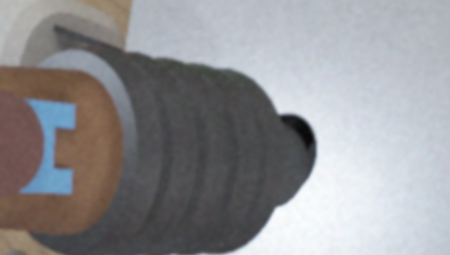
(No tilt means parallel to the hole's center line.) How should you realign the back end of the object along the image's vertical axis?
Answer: Tilt it up

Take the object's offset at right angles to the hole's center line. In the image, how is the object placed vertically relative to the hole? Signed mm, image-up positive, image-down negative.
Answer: -2 mm

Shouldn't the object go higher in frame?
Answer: Yes
